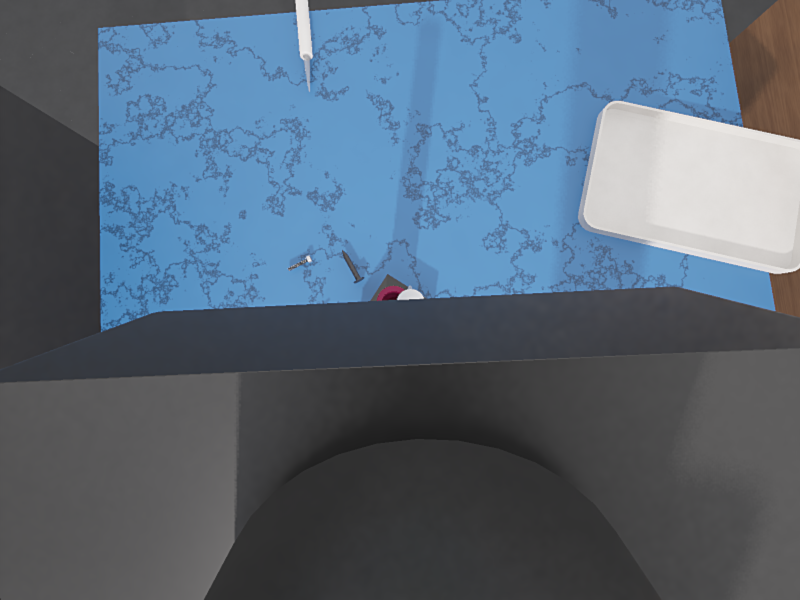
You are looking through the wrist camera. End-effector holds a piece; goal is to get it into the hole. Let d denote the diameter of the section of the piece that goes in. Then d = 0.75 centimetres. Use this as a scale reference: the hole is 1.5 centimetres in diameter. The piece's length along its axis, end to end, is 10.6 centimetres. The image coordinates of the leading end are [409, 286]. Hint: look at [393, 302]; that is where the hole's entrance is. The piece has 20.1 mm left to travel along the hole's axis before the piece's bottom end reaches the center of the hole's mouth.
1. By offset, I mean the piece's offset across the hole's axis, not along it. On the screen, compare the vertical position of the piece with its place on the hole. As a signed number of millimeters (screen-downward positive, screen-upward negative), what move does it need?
+7 mm
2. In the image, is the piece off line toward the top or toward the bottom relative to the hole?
Toward the top
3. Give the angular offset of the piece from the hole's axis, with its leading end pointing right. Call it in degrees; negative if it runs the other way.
1
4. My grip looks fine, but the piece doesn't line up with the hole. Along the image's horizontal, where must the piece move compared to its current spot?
To the left of it.
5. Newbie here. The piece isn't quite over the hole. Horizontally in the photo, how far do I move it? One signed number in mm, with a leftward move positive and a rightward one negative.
+10 mm
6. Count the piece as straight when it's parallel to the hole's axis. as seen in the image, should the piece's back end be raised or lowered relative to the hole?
it should be raised.
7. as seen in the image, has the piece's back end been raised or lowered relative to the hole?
it's been lowered.
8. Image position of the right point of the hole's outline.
[405, 302]
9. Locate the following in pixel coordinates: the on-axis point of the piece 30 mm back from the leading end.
[410, 297]
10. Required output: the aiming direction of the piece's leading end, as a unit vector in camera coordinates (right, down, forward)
[0.02, -0.22, 0.98]
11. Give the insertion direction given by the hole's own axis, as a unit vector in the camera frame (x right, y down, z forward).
[0.00, 0.09, 1.00]
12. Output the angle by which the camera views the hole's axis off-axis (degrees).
5°
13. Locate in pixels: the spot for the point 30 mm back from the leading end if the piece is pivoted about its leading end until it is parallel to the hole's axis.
[411, 279]
